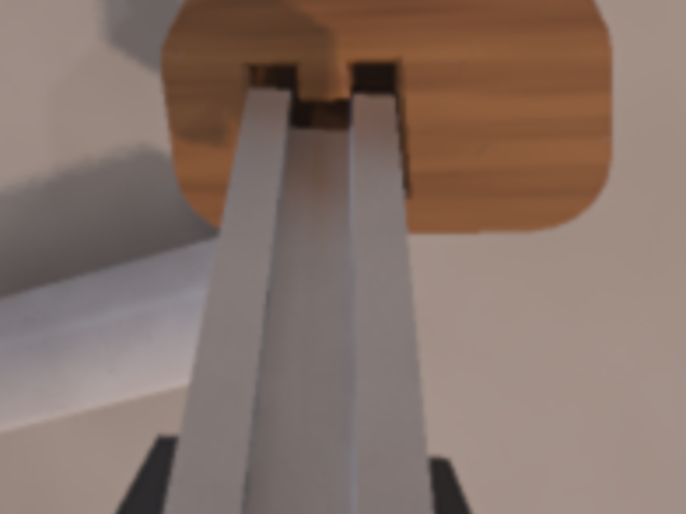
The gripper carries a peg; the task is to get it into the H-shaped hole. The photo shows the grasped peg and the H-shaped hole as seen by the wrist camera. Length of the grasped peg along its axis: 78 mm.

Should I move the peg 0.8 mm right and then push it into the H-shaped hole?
Not yet. Tilt the peg's rear end 2.4° left, pivoting on its tip. Twist it 7.4° counterclockwise, as seen from its rear end. Then make that move, and push it straight in.
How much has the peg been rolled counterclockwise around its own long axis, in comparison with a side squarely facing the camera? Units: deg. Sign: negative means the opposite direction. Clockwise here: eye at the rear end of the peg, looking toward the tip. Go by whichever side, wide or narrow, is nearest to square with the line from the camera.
0.0
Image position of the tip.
(317, 157)
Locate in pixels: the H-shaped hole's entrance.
(327, 132)
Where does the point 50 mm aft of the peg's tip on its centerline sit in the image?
(304, 406)
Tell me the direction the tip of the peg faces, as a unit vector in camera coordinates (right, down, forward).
[0.08, -0.34, 0.94]
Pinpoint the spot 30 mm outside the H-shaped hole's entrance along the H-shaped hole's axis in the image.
(312, 247)
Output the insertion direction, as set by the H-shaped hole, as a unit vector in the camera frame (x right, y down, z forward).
[0.12, -0.34, 0.93]
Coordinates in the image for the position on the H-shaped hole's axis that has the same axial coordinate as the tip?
(323, 159)
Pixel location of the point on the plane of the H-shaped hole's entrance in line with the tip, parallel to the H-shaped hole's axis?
(321, 130)
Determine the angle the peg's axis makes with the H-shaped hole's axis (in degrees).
2.5°
